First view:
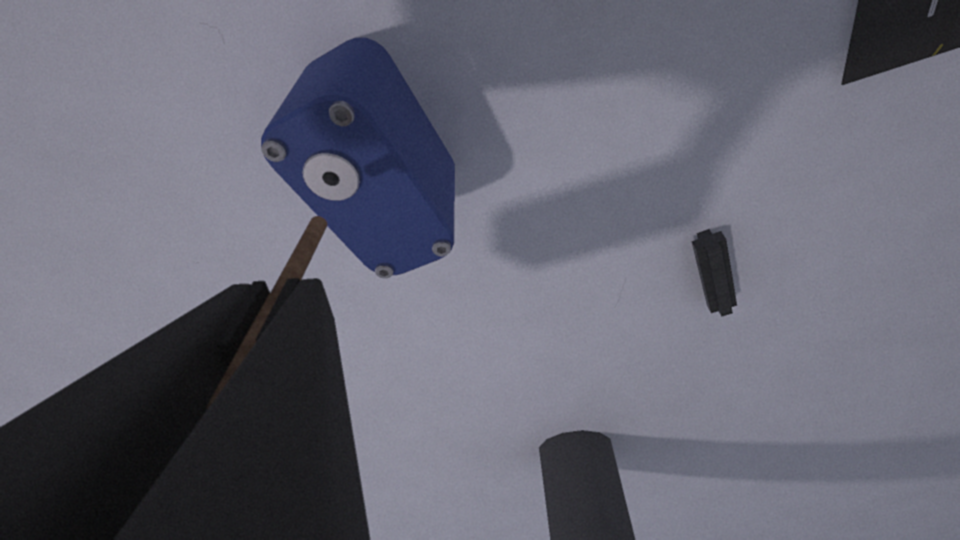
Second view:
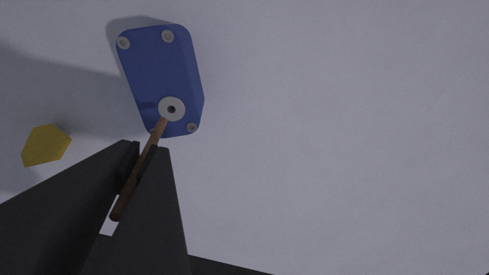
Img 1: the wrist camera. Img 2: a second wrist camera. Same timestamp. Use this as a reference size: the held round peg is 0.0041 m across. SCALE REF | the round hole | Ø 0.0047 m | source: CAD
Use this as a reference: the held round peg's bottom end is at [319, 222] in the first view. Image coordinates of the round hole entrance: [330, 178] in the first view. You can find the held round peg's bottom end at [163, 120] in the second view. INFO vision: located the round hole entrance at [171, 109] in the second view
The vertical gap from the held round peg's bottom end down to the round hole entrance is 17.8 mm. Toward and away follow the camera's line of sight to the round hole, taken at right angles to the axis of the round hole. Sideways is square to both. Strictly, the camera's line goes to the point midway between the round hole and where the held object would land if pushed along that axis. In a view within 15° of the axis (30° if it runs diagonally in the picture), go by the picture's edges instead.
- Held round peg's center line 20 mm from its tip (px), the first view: [294, 269]
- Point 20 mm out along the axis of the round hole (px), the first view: [313, 225]
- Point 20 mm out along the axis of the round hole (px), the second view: [163, 123]
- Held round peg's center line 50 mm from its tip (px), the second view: [122, 203]
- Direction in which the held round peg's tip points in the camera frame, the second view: [-0.04, -0.58, 0.81]
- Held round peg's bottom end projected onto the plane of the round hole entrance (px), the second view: [170, 107]
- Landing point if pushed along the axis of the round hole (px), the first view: [334, 181]
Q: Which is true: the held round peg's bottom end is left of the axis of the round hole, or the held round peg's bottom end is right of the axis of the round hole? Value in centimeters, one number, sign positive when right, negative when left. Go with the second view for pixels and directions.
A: -0.1
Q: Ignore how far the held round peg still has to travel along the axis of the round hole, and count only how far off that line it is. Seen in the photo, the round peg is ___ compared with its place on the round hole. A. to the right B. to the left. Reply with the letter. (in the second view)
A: B
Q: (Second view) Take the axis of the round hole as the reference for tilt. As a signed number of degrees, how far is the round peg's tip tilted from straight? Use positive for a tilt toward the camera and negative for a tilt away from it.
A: +9°
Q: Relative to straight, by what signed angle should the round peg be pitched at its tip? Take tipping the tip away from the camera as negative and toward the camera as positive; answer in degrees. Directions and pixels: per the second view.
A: -9°
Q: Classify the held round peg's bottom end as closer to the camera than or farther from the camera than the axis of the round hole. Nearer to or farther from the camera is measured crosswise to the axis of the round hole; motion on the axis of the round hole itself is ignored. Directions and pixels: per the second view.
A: Closer
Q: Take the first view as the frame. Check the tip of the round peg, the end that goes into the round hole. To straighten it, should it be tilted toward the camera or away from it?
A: Toward the camera
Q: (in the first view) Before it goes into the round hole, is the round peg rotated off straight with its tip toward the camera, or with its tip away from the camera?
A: It's rotated with its tip away from the camera.
